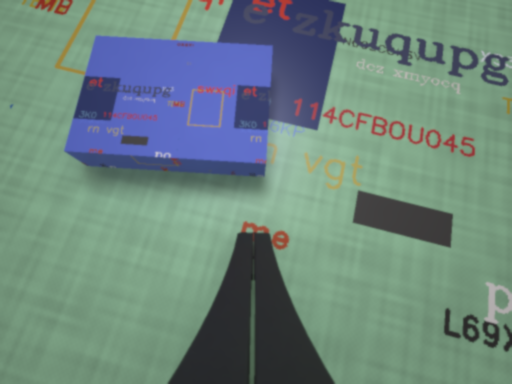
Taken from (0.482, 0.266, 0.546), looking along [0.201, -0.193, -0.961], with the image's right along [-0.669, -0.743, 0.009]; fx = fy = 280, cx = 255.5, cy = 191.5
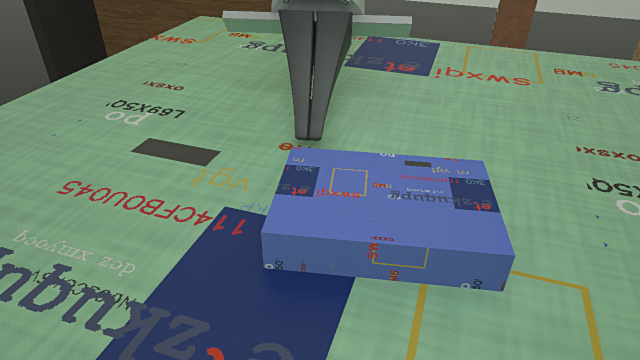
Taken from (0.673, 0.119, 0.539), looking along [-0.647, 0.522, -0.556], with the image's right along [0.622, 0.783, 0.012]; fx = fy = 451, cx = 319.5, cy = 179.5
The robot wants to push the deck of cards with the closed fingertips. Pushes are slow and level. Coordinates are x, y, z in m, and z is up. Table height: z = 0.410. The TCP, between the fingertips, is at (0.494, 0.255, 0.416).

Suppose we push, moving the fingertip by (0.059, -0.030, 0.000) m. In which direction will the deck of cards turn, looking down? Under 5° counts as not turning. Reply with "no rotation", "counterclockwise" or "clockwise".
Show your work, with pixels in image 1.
The push goes from (253, 234) to (221, 112).
In image 1, it goes mostly up.
The center of mass is at (179, 105). Projected to the push's height, it's at (181, 109).
The push's line passes right of the center of mass.
Pushing up, right of the center of mass, turns it counterclockwise.
Answer: counterclockwise
